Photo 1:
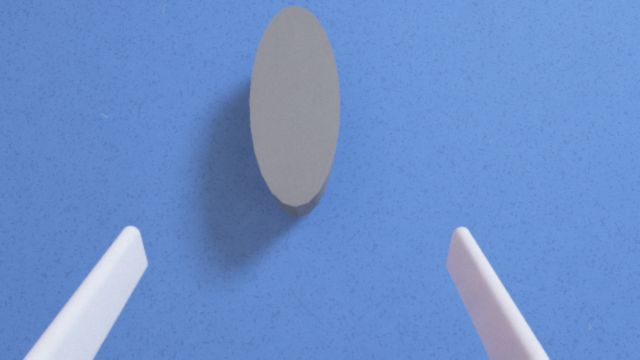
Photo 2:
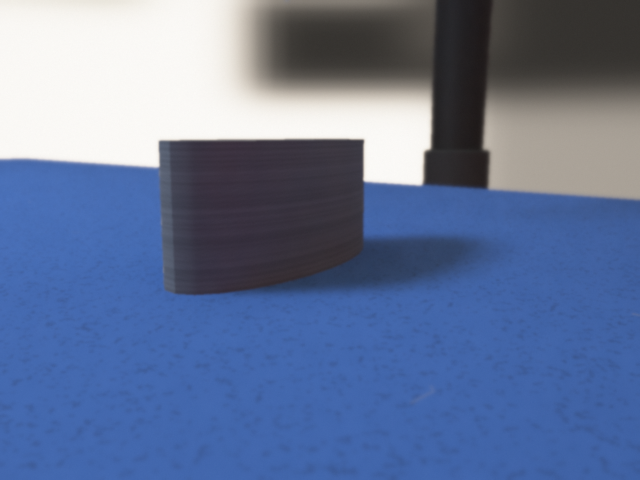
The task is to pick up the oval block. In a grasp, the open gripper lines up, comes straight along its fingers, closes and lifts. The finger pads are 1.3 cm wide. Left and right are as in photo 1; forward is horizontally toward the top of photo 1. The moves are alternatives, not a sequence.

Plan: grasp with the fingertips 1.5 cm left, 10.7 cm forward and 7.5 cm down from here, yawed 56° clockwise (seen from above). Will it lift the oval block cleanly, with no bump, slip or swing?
No

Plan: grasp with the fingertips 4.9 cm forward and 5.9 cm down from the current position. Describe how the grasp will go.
It slips out as the fingers close.

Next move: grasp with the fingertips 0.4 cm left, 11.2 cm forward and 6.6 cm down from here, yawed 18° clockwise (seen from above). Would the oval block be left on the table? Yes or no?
Yes

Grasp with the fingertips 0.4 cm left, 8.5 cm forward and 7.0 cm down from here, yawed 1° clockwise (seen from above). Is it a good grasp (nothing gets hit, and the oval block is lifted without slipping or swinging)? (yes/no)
yes

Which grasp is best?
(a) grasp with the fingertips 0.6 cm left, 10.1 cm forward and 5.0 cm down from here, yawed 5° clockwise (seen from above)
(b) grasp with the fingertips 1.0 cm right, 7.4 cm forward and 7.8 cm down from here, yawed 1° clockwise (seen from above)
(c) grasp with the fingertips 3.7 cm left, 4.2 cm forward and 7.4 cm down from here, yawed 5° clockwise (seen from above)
(b)

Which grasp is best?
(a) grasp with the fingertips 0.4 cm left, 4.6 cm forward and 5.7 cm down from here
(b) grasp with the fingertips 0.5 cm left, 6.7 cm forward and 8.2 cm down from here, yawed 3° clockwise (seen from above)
(b)

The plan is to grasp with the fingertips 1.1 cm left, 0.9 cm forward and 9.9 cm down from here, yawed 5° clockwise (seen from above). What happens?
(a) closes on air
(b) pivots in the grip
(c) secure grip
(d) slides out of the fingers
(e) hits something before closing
e

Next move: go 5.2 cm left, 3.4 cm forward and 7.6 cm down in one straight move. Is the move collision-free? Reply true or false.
false

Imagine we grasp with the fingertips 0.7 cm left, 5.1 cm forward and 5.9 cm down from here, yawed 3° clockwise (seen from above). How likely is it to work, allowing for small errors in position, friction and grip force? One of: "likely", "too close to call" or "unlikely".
too close to call

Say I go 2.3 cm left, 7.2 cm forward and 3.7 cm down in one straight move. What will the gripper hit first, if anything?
Nothing
